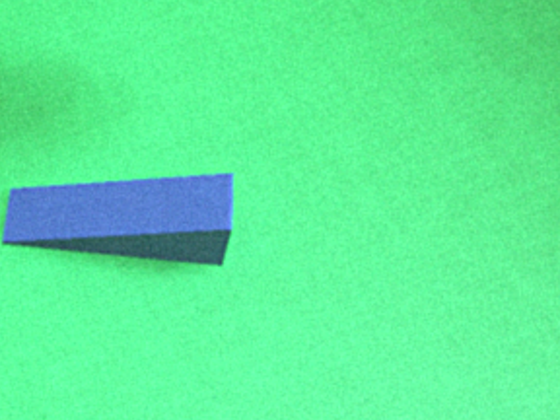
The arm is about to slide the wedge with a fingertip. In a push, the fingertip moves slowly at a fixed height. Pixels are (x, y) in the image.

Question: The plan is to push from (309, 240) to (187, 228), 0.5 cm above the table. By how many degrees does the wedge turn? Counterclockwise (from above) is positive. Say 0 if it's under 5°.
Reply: 0
